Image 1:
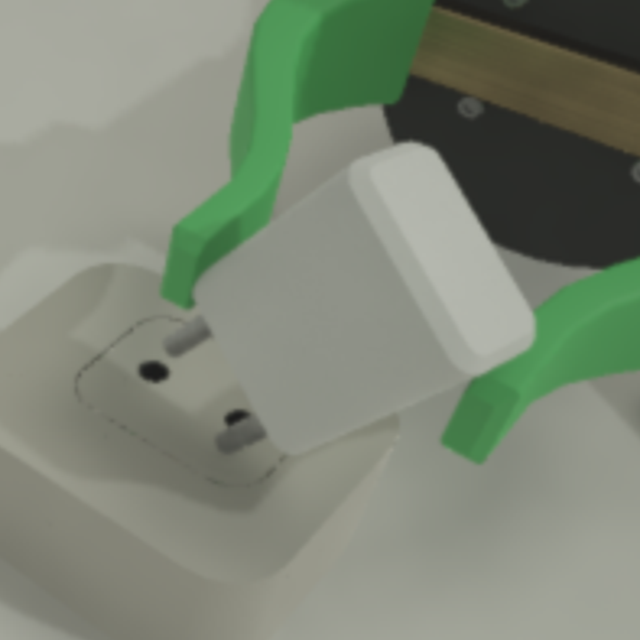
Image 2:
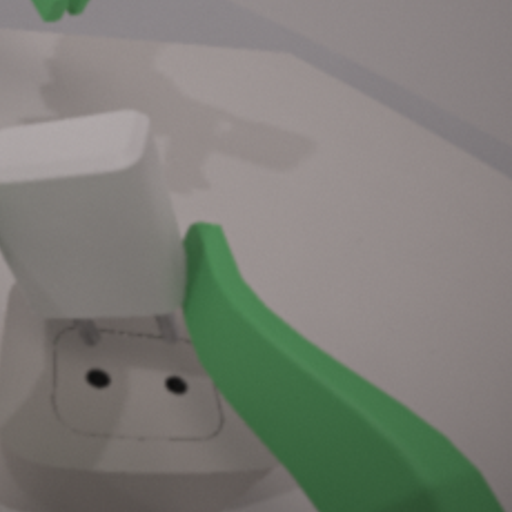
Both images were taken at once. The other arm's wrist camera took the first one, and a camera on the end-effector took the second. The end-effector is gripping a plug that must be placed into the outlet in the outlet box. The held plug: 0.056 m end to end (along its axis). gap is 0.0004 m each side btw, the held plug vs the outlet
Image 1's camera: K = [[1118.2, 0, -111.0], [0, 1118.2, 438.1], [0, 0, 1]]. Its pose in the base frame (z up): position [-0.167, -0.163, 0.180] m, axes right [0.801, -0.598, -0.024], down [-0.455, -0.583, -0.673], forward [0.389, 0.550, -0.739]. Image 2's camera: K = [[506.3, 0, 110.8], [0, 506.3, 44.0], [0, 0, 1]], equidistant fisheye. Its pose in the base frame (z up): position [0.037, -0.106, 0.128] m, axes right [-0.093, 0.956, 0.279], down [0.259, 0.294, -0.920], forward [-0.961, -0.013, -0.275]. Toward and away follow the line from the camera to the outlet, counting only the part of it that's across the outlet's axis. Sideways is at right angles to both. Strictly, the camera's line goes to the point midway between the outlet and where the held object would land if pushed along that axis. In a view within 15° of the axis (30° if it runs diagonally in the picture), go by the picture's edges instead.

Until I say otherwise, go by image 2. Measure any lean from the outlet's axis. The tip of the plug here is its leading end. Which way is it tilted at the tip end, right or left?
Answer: right

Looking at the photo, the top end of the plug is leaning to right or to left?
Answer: left

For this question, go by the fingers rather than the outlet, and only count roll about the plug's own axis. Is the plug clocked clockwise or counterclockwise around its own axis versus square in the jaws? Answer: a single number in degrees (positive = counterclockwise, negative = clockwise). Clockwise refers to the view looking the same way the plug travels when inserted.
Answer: -14

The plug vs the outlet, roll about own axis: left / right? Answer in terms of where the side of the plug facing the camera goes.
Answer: left

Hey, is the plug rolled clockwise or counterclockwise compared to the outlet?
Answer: clockwise

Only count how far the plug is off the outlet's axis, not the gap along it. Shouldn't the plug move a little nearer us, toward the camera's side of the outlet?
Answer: Yes

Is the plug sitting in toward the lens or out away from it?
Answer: out

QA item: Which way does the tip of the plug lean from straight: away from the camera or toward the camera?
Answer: The tip leans 15° away from the camera.

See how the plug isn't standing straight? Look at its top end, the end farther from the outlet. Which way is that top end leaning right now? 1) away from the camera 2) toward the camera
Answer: 2

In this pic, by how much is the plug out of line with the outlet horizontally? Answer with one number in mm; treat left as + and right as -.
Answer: +6.1 mm
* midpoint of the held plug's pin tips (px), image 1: x=197, y=395
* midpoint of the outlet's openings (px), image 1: x=196, y=396
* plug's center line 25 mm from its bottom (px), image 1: x=294, y=340
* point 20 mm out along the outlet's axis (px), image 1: x=217, y=313
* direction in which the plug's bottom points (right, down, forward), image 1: [-0.35, 0.31, 0.88]
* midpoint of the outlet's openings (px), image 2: x=138, y=382
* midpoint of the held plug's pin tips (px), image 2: x=131, y=339
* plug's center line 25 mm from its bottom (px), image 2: x=101, y=267
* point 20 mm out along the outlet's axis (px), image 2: x=168, y=330
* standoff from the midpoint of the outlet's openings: 7.6 mm
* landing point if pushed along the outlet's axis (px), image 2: x=122, y=358
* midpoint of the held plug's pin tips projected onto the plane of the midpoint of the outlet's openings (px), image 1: x=190, y=425

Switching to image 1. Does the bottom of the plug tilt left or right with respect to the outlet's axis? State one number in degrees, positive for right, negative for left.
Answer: -28

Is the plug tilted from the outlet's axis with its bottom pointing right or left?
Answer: left
